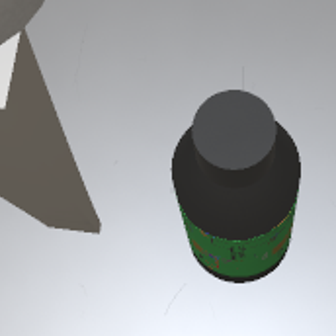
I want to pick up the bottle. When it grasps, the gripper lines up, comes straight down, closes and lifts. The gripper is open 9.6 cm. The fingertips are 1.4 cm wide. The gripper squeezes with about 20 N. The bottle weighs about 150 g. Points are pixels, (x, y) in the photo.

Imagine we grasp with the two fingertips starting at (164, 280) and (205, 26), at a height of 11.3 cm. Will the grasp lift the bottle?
No.
